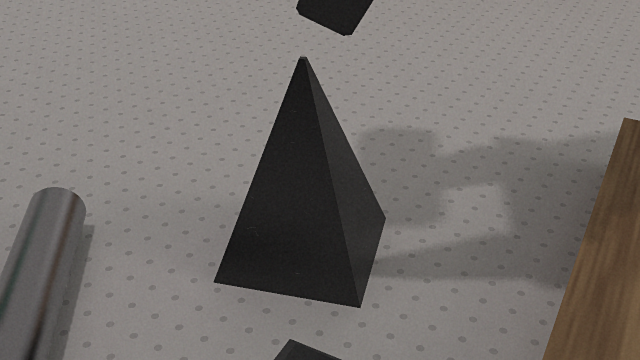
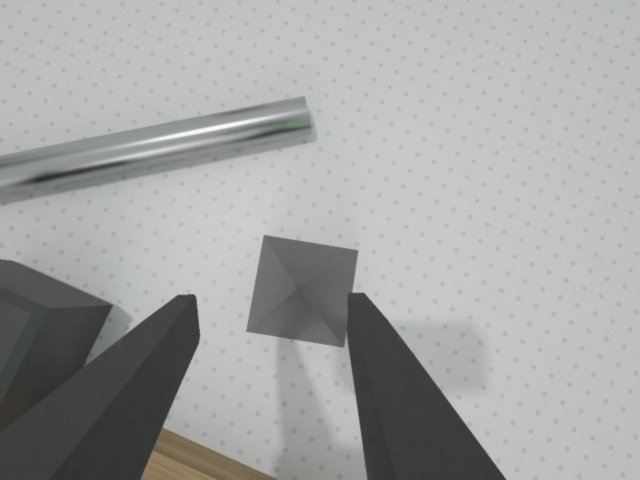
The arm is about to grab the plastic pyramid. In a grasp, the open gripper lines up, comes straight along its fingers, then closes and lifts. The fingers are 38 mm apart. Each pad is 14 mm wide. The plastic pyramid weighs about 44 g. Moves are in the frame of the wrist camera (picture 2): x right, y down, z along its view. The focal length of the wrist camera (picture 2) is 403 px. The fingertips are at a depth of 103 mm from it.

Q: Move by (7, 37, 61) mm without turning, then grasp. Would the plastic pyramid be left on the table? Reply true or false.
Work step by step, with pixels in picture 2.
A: Open fingertips: (261, 379) and (354, 377)
Their height above the table: 21 mm
Way in: clear.
Between the pads: nothing. They close 16 mm short of it.
Answer: true
